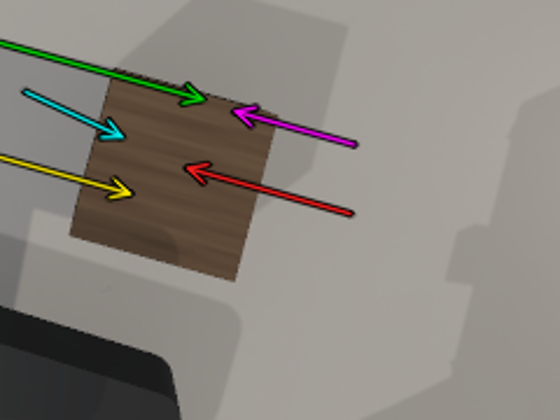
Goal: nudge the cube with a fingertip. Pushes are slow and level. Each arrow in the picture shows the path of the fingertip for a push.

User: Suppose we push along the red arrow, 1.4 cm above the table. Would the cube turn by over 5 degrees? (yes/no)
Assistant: no
